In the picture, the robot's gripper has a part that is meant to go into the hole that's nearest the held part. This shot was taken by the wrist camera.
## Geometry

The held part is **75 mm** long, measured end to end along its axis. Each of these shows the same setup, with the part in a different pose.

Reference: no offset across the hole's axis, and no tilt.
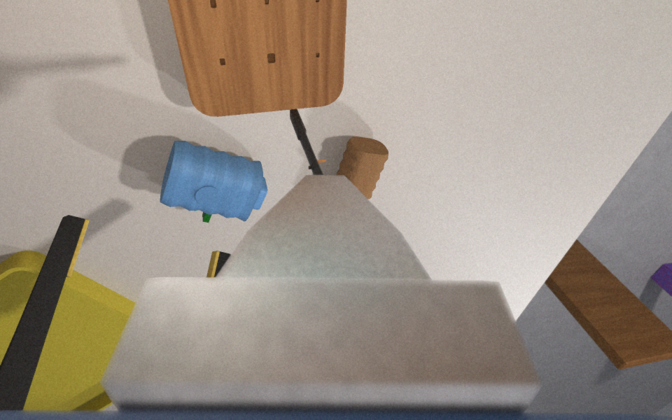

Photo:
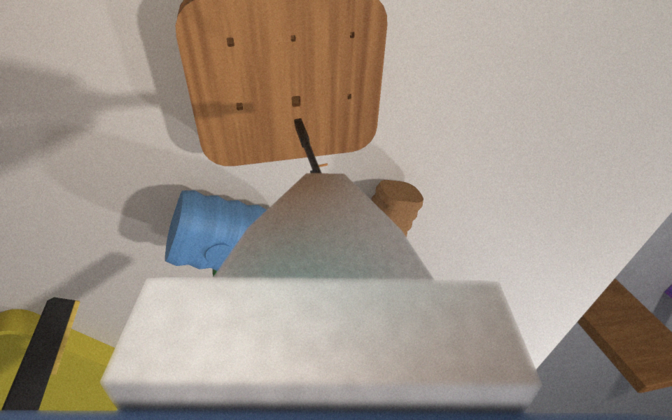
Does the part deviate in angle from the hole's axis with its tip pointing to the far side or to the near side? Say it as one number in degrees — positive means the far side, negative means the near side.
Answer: 3.0

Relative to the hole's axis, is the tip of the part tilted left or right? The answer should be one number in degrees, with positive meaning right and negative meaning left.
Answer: 0.3

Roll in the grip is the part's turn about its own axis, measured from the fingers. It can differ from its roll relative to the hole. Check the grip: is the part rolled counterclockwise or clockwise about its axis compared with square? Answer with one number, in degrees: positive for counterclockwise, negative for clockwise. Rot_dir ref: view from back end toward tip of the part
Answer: 5.8

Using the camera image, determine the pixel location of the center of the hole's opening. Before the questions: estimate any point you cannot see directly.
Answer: [296, 101]

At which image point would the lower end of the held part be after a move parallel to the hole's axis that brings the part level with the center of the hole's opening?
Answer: [290, 103]

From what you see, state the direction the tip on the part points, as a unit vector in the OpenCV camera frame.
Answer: [-0.22, -0.58, 0.78]

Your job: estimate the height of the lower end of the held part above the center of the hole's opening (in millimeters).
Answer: 16.4

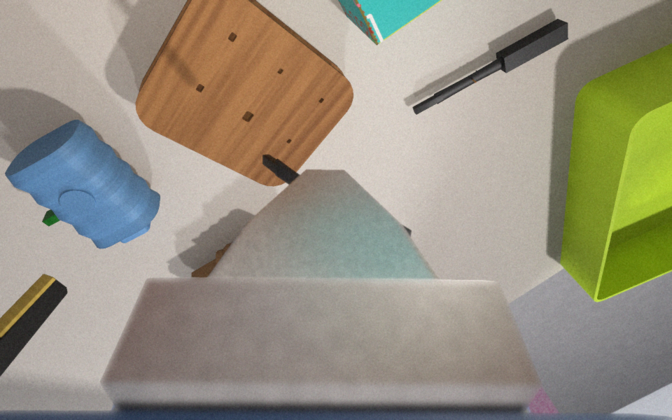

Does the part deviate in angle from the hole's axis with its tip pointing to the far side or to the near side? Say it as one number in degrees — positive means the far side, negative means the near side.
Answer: 15.2

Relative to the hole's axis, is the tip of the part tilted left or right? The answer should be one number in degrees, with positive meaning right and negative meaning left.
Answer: -15.1

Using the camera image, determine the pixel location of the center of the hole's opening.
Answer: [247, 116]

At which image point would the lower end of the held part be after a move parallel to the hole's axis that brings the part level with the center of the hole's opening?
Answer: [256, 119]

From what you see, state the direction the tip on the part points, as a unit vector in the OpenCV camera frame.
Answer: [-0.46, -0.34, 0.82]

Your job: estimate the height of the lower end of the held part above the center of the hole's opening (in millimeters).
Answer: 30.4

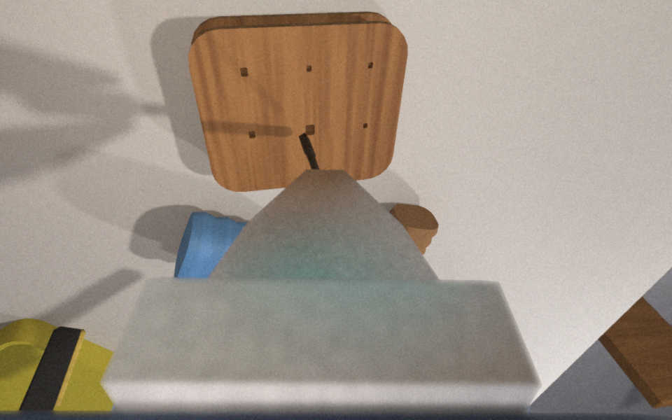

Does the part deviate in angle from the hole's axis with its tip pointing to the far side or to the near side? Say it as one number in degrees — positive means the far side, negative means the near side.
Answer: 9.4

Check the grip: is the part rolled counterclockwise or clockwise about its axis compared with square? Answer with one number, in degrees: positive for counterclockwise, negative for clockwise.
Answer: 30.5

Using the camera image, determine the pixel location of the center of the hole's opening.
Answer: [310, 130]

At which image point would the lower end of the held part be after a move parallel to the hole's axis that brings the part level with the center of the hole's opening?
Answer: [302, 130]

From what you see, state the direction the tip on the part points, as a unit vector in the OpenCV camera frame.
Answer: [-0.18, -0.51, 0.84]

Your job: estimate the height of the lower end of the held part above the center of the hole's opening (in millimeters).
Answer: 5.4

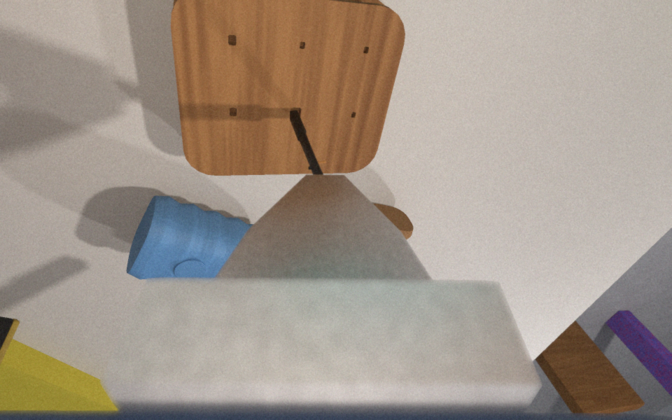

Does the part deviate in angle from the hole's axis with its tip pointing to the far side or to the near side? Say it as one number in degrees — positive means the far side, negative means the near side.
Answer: 0.3

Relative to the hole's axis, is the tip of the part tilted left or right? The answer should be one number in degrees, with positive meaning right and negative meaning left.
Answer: -0.5

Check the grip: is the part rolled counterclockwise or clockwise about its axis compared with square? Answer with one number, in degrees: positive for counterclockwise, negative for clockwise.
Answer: -2.5

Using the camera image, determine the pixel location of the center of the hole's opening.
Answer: [295, 113]

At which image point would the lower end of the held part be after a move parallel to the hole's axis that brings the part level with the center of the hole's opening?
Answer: [292, 113]

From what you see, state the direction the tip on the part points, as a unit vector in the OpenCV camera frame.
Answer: [-0.25, -0.63, 0.74]

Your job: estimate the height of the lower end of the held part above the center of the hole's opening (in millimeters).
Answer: 1.3

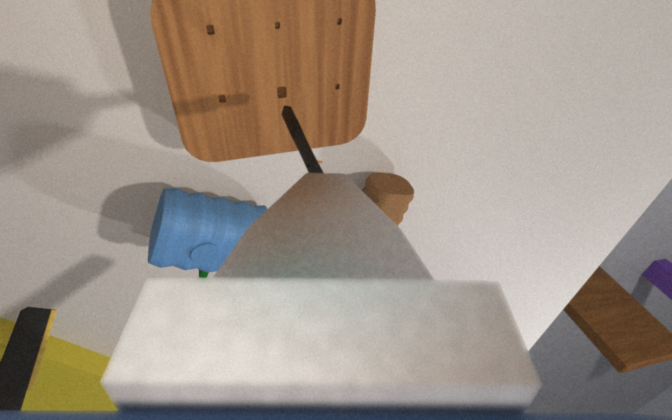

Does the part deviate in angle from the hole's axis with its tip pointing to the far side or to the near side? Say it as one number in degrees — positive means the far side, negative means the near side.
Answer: -1.9

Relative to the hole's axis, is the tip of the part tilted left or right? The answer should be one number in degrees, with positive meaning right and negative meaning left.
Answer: -0.3

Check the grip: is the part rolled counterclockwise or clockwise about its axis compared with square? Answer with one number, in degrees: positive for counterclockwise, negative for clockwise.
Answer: -17.6

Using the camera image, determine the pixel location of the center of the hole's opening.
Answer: [281, 92]

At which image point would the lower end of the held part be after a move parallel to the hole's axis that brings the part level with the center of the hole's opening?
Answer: [278, 94]

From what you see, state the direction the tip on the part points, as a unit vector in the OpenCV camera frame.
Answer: [-0.30, -0.65, 0.70]

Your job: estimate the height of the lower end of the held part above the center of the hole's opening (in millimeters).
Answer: 13.2

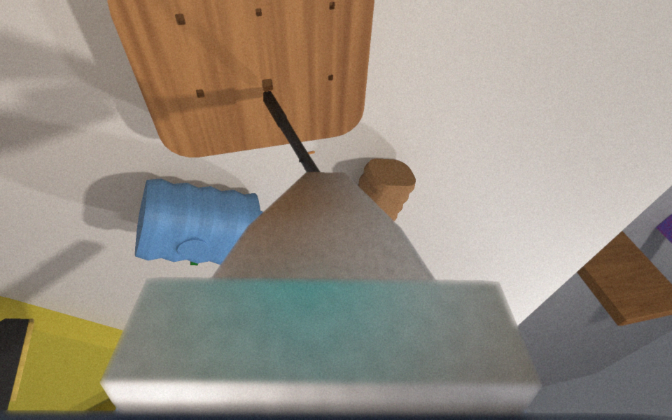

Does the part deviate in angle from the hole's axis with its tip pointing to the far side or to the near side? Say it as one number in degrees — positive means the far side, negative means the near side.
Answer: -1.6

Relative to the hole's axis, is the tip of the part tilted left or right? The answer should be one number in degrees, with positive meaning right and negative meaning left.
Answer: -10.1

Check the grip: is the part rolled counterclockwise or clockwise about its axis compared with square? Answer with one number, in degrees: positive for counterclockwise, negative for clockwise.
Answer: -3.5

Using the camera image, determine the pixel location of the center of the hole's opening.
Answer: [267, 85]

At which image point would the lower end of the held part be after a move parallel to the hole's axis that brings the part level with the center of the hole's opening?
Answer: [265, 91]

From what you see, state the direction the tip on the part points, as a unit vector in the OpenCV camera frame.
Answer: [-0.41, -0.70, 0.58]

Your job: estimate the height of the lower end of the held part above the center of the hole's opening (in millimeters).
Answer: 2.8

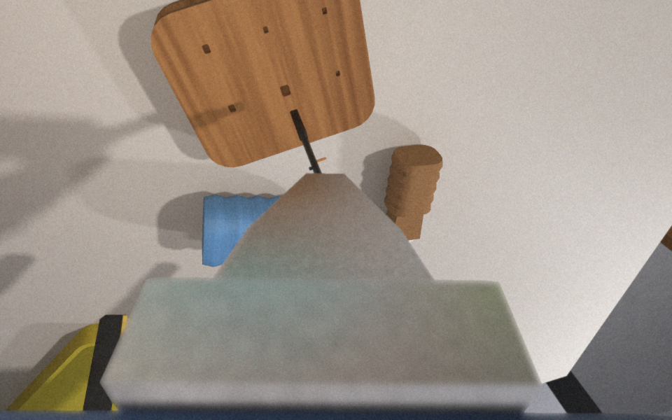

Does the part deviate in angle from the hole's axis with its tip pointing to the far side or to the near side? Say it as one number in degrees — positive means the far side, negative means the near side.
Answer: 0.3

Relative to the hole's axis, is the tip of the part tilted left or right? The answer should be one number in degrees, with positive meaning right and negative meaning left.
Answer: 0.2

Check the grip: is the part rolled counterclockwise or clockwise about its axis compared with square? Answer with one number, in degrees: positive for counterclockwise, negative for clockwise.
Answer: 13.8

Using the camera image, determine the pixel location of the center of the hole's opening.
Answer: [285, 90]

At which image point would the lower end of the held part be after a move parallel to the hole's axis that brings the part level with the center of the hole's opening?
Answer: [285, 90]

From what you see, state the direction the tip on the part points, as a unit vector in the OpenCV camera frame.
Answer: [-0.24, -0.63, 0.74]

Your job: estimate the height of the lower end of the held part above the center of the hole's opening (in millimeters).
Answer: 19.6
